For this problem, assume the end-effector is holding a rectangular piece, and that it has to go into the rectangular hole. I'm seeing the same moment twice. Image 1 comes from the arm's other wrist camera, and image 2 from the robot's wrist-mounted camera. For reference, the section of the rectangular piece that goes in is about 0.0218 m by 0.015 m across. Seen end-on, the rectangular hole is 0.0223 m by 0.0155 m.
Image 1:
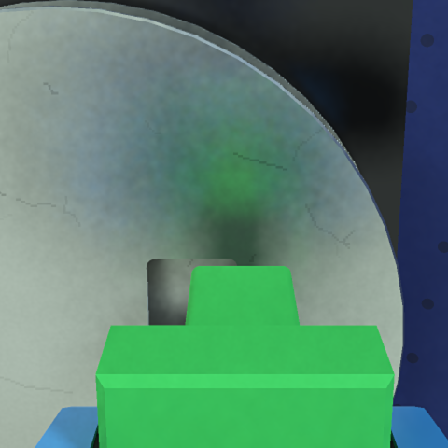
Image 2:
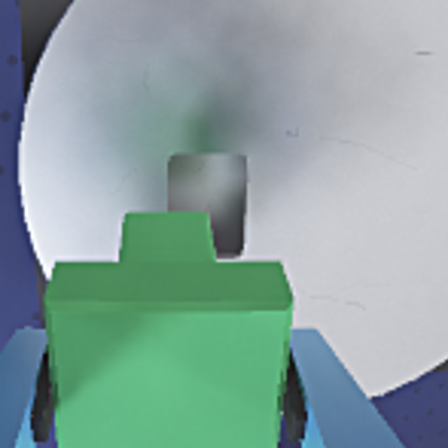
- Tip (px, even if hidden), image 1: (241, 329)
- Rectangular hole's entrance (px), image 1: (192, 318)
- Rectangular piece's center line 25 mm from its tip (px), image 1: (242, 425)
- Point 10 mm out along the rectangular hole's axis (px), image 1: (190, 347)
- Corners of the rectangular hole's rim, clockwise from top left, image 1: (145, 258), (237, 258), (237, 375), (149, 375)
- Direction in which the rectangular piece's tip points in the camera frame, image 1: [0.00, -0.28, 0.96]
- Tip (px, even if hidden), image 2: (165, 265)
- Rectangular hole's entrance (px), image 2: (207, 208)
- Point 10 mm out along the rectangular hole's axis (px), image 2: (210, 229)
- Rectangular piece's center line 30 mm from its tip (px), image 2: (167, 362)
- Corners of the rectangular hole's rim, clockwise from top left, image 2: (168, 154), (248, 154), (243, 258), (167, 258)
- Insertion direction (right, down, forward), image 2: [0.01, -0.28, 0.96]
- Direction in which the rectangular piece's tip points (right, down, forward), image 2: [0.00, -0.28, 0.96]
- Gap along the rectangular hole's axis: 14.0 mm
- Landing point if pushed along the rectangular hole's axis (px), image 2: (166, 232)
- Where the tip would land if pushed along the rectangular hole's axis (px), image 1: (239, 289)

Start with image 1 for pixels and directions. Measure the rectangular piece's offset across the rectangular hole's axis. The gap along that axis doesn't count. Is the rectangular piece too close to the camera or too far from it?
Too close

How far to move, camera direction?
5.6 mm away from the camera.

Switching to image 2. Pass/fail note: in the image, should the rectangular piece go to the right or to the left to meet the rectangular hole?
To the right

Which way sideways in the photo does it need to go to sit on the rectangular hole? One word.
right
